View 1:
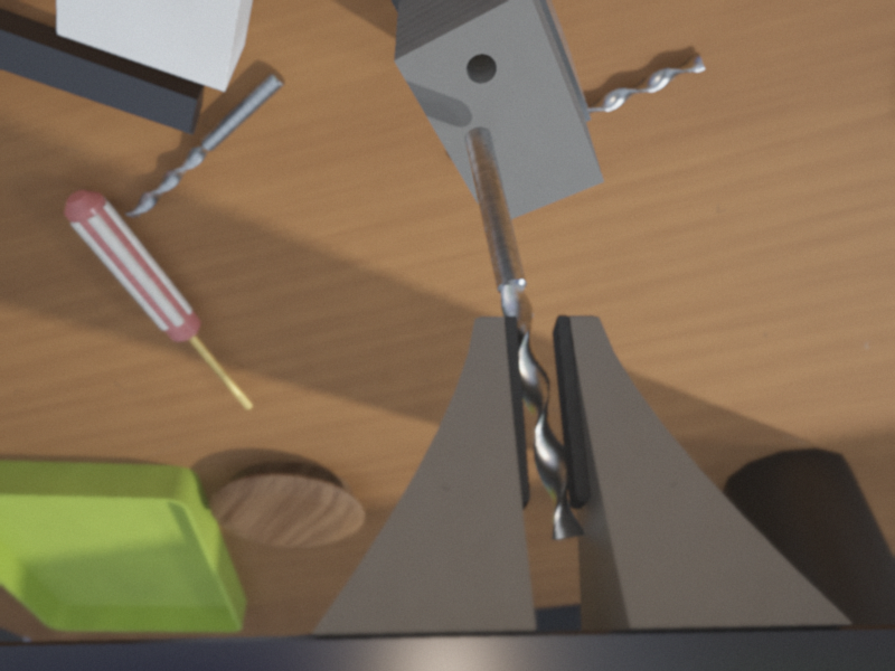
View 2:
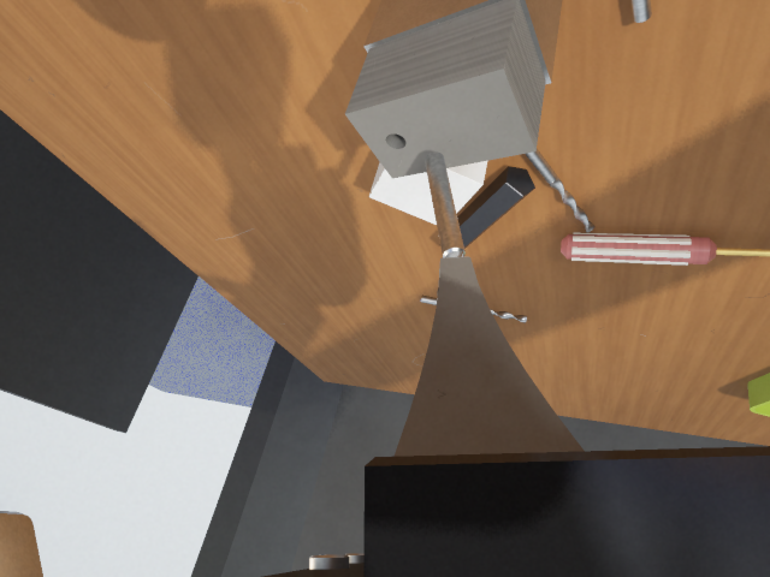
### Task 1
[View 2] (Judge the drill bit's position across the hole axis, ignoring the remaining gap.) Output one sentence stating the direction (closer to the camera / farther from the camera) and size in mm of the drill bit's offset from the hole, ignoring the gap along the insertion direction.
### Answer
The drill bit is 1.5 mm closer to the camera.
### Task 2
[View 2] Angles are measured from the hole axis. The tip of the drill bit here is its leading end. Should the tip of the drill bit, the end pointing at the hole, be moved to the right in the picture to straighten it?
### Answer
Yes
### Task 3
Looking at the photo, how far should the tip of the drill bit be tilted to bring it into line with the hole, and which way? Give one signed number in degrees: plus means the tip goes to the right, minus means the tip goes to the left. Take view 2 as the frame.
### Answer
16°
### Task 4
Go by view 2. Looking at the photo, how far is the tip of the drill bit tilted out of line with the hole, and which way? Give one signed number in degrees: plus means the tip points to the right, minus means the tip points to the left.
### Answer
-16°
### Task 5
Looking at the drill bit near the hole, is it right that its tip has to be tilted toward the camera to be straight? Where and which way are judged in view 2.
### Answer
Yes
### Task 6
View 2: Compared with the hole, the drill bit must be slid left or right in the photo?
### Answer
Left
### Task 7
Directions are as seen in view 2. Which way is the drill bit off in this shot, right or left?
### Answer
It's off to the right.
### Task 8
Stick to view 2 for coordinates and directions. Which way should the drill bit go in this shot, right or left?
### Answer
It should go left.
